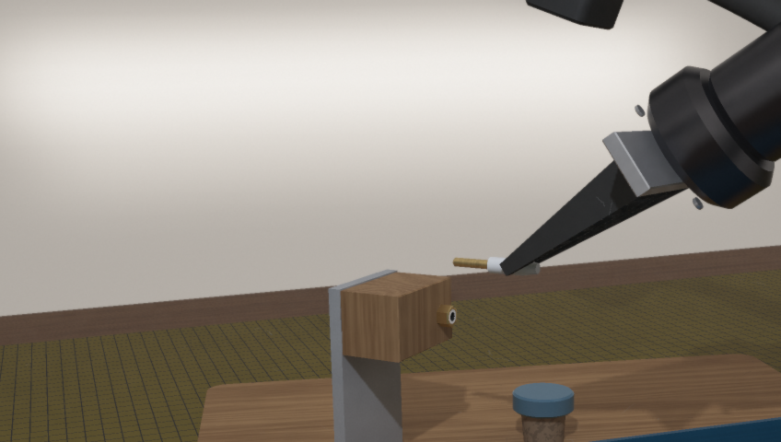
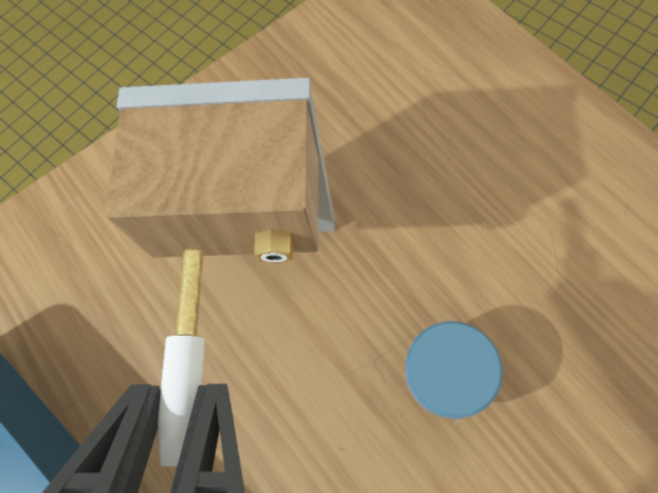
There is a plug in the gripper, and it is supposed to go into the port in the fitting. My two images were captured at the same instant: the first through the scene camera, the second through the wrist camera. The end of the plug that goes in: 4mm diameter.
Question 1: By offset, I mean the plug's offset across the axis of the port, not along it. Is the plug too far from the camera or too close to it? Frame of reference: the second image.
Too close to the camera, by 24.2 mm.
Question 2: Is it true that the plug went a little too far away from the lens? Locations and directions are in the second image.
No
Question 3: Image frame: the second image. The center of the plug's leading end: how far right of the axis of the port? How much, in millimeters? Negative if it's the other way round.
-17.8
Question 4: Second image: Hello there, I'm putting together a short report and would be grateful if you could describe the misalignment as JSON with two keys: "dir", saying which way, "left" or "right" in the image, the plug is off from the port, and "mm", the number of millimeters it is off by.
{"dir": "left", "mm": 17.8}
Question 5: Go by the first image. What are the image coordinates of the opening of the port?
(452, 316)
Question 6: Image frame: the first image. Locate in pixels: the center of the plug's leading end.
(454, 261)
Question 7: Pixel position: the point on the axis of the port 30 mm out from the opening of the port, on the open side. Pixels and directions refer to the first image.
(511, 323)
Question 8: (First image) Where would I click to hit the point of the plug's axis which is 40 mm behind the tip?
(537, 268)
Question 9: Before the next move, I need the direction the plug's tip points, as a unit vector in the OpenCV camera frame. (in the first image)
[-0.85, -0.05, 0.53]
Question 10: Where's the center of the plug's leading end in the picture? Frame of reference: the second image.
(193, 250)
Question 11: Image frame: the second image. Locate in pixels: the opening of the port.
(273, 257)
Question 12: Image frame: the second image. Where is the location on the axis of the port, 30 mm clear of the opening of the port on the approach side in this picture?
(269, 378)
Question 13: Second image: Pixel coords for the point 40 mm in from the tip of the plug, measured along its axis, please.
(174, 464)
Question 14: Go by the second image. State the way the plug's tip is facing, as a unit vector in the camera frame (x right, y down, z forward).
[-0.01, -0.93, 0.36]
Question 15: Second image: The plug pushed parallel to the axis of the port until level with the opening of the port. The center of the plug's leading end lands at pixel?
(196, 214)
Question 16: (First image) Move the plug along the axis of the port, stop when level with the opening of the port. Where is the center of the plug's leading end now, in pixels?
(438, 260)
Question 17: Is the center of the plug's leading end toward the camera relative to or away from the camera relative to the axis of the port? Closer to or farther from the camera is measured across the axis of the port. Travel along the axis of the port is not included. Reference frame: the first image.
toward
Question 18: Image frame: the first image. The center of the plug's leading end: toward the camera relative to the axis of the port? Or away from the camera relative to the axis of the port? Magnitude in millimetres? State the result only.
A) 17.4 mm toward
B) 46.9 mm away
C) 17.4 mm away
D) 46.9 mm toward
A
